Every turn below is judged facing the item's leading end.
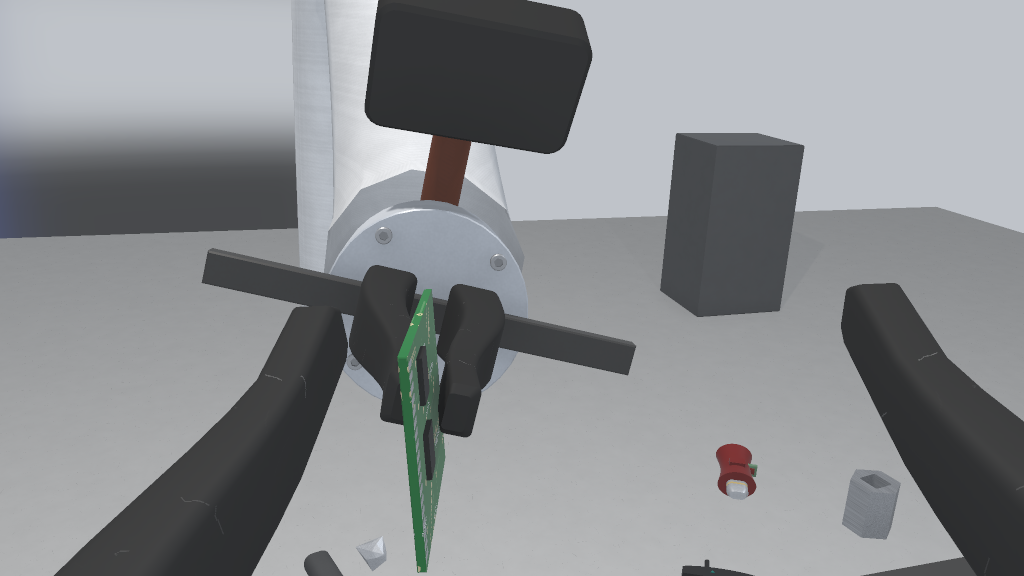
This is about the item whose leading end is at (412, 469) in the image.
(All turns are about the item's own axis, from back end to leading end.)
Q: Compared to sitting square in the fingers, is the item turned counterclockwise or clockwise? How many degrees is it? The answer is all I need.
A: Counterclockwise, 18°
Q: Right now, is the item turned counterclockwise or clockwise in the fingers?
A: Counterclockwise
